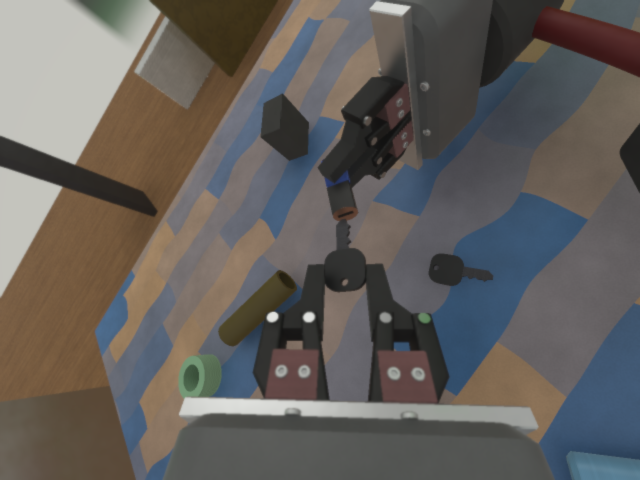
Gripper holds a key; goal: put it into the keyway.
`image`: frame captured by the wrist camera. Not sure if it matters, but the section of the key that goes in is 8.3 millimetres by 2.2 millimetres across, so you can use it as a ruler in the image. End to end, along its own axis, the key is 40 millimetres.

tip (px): (343, 219)
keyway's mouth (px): (345, 214)
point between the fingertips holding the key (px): (345, 271)
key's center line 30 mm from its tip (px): (344, 271)
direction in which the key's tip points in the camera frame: [0.02, -0.91, 0.40]
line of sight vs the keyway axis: 59°
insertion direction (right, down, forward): [-0.16, -0.87, 0.46]
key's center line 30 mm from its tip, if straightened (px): (355, 269)
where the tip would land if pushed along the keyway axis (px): (342, 215)
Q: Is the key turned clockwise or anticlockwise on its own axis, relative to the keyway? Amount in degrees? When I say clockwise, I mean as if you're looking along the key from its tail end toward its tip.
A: Hard to tell from this view: probably between 22° clockwise and 9° anticlockwise. A closer look or another angle would help.
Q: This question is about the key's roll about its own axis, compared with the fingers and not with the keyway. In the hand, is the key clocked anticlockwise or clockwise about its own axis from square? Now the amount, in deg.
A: Can't tell exactly from this view: probably between 10° anticlockwise and 41° anticlockwise. I'd look again from closer, or from another side.
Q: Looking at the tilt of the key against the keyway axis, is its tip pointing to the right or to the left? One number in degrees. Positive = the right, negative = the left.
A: 11
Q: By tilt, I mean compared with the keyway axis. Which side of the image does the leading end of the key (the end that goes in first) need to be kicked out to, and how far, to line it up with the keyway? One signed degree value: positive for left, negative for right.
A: 11°
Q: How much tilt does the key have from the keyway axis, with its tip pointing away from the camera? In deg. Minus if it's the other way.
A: -2
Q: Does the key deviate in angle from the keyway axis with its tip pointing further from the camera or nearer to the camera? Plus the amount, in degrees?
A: nearer, 2°
